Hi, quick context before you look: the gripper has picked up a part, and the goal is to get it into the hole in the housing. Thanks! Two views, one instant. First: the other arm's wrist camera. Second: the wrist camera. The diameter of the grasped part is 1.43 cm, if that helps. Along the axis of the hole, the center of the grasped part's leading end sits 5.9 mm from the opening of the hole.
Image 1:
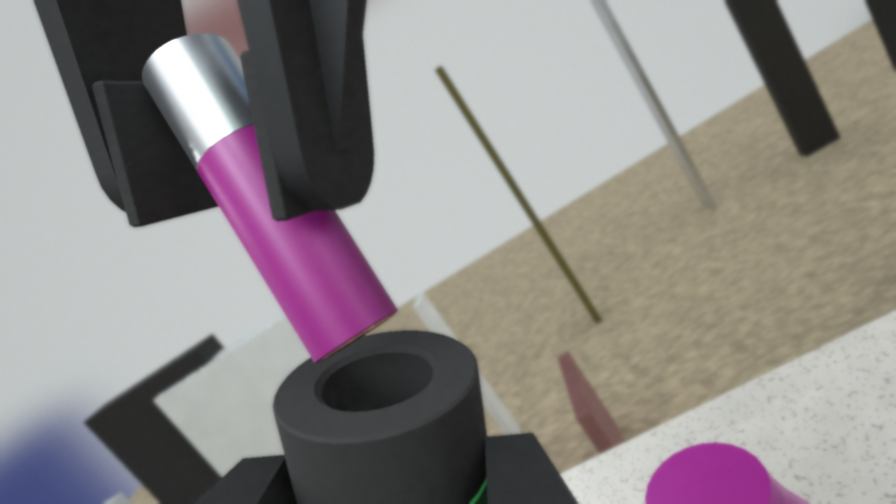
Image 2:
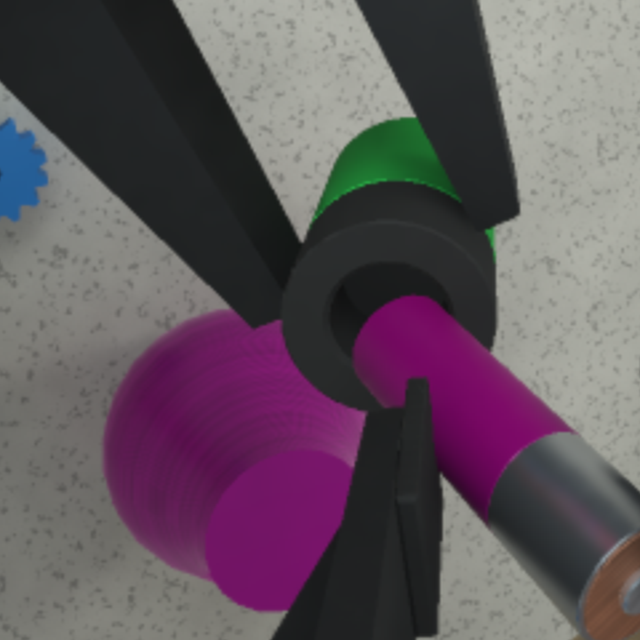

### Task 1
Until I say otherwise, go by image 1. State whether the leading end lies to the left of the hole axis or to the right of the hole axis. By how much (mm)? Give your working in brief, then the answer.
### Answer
Leading end at [358, 338], hole at [376, 374]
Gap along the axis ≈ 5.9 mm
Pushed straight in, it lands at [365, 373]
Its miss has a component of 10.3 px left
Scale that way ≈ 6.78 px/mm
Offset = 10.3 / 6.78 = 1.5 mm
Answer: Left, 1.5 mm

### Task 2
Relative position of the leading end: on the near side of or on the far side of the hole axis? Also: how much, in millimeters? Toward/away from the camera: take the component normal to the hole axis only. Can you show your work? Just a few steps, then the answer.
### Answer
Image 1: leading end at [358, 338], hole at [376, 374]
Image 2: leading end at [399, 341], hole at [389, 321]
Let g be the gap along the axis, d the offset away from image 1's camera, and s the offset to the right in image 1
s ≈ -1.5 mm
In image 1 it looks 5.8 mm out along the axis: 0.88 g + 0.48 d + 0.01 s = 5.8
In image 2 it looks 1.8 mm across the axis (right is positive): 0.77 d - 0.64 s = 1.8
Solving: g = 6.0 mm, d = 1.1 mm
Answer: Far side, 1.1 mm

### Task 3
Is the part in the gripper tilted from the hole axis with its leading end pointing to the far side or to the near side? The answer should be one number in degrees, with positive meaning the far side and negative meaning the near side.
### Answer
-26

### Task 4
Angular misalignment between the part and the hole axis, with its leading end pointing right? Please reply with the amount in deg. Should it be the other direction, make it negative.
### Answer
20
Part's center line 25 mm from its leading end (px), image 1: [271, 197]
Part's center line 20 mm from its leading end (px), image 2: [477, 422]
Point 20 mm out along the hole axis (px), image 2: [375, 399]
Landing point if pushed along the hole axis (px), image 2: [402, 320]
